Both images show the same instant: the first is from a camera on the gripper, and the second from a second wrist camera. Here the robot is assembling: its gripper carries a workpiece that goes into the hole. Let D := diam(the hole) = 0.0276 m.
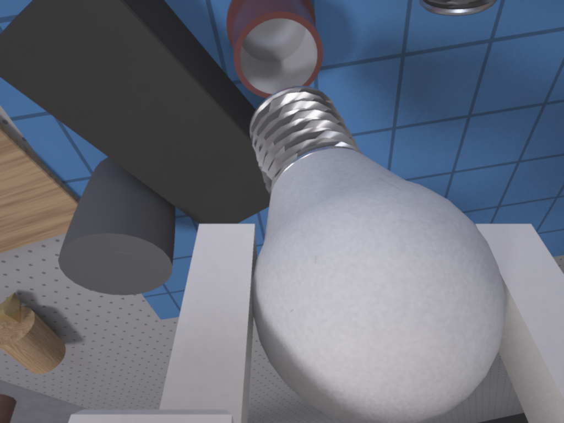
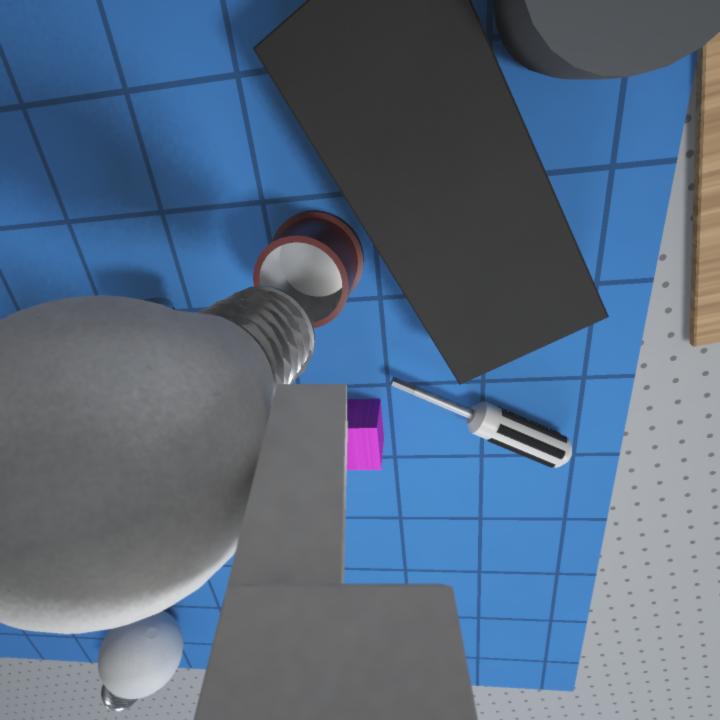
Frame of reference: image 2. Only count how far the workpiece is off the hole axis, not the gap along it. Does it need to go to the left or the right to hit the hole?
left

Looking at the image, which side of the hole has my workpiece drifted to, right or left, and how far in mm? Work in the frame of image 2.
Right, 0.7 mm

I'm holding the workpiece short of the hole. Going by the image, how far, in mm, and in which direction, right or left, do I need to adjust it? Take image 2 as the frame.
0.7 mm, left

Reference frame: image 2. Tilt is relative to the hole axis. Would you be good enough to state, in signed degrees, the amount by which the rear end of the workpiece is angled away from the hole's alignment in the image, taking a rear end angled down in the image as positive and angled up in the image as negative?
-5°

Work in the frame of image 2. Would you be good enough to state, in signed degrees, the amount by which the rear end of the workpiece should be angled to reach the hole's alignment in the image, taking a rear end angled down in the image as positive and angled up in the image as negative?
+5°

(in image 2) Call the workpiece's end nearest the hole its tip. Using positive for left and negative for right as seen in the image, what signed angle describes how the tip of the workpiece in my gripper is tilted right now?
-9°
